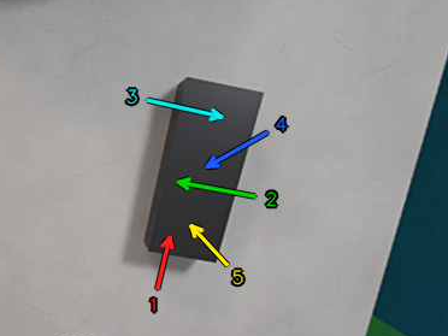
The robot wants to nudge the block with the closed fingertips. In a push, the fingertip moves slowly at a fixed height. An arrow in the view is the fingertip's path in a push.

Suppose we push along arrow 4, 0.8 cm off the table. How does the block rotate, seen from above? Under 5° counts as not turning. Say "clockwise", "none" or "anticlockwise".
anticlockwise
